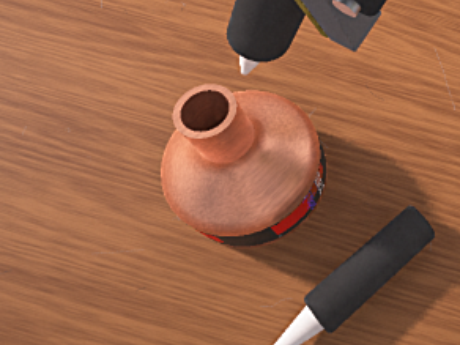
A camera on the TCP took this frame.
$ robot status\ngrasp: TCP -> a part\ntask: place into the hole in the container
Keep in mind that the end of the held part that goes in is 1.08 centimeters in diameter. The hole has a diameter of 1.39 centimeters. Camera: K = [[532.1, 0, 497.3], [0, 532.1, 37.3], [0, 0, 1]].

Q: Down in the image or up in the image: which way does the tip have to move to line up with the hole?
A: Down

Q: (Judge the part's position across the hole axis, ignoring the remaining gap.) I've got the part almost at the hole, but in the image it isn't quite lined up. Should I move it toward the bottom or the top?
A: bottom

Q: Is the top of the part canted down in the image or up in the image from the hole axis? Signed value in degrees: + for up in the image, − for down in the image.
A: 2

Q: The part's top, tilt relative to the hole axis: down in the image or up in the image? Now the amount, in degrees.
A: 2° up

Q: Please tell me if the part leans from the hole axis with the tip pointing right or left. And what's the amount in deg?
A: 22° left

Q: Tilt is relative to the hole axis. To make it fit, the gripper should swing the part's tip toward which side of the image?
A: Right
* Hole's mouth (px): (205, 110)
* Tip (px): (244, 71)
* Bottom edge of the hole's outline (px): (198, 131)
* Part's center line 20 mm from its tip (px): (256, 42)
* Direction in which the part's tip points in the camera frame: [-0.51, 0.47, 0.72]
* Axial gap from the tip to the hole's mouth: 5.0 mm
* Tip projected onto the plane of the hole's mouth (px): (248, 78)
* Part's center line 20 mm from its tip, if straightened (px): (227, 39)
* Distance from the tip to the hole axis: 15.5 mm
